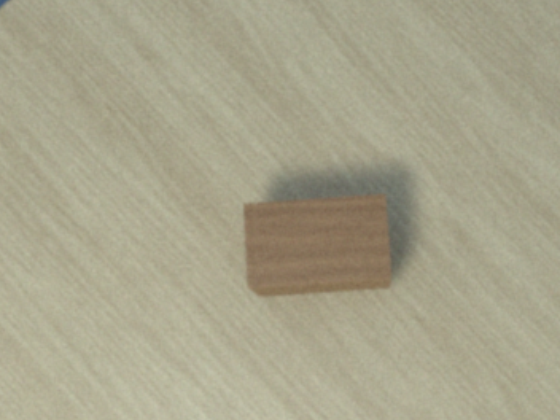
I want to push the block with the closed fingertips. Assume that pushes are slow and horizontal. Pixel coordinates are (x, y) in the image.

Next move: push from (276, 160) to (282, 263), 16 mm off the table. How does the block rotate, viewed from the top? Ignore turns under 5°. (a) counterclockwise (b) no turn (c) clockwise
a
